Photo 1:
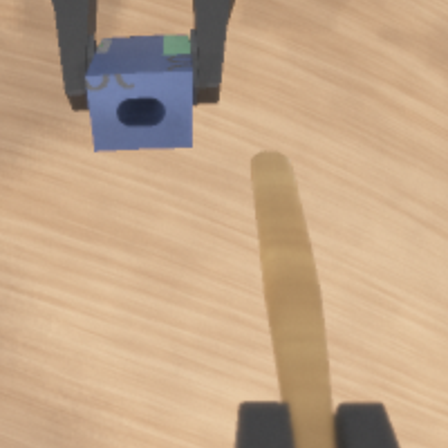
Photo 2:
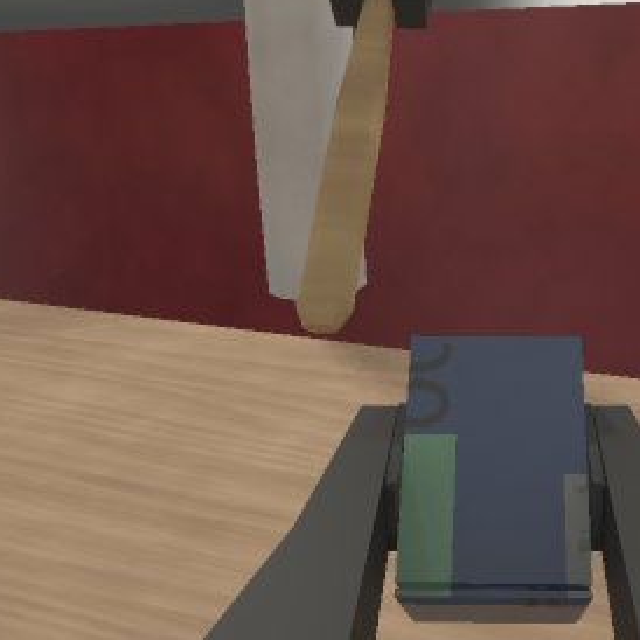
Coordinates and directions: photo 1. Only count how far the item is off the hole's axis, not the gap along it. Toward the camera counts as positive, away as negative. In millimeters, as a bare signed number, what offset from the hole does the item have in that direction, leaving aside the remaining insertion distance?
-12
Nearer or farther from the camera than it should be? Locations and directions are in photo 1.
farther
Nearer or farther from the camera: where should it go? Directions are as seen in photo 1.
nearer
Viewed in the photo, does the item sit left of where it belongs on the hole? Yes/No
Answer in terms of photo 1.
No
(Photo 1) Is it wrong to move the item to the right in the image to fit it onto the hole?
Yes
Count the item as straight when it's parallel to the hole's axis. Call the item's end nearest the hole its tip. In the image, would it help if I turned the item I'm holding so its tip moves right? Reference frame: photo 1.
No
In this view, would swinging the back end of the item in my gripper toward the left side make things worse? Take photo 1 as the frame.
Yes
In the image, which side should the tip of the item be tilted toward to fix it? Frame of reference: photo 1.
Left
